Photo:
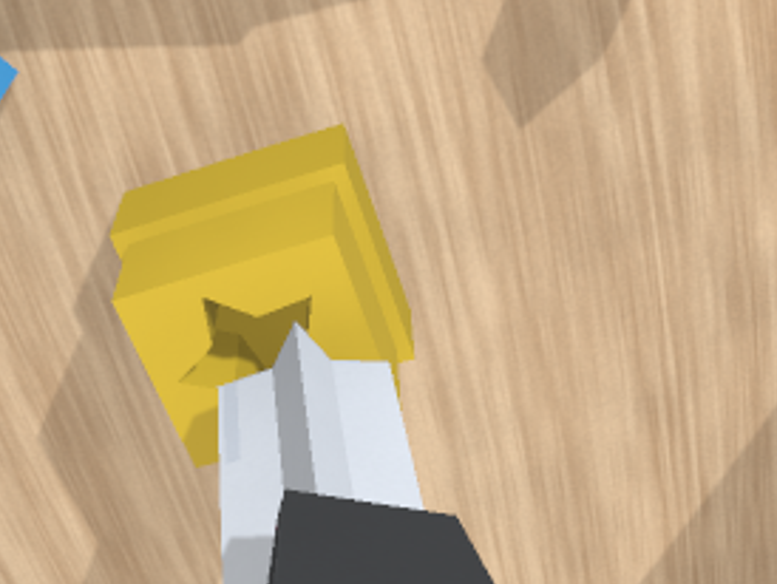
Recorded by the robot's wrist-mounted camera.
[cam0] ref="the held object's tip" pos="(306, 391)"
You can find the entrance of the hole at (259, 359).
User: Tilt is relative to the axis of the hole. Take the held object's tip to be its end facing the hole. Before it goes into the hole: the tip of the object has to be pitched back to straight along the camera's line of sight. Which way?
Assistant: Toward the lens
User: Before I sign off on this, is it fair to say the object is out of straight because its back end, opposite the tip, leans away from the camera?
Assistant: No
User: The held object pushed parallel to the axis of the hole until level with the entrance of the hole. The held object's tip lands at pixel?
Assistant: (306, 377)
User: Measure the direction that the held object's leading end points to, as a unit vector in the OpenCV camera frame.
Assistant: [-0.09, -0.53, 0.84]
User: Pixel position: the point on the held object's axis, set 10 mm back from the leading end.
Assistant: (312, 439)
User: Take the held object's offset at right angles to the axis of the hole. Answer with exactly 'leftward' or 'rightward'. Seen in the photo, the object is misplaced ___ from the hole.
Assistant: rightward
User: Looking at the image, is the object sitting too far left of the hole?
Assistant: No
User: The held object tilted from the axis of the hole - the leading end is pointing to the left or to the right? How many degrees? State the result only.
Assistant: left, 5°
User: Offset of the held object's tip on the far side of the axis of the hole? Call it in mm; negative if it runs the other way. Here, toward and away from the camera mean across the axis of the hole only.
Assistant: 2.2
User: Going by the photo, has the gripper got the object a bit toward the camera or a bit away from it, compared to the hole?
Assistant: A bit away from the camera, 2.2 mm.
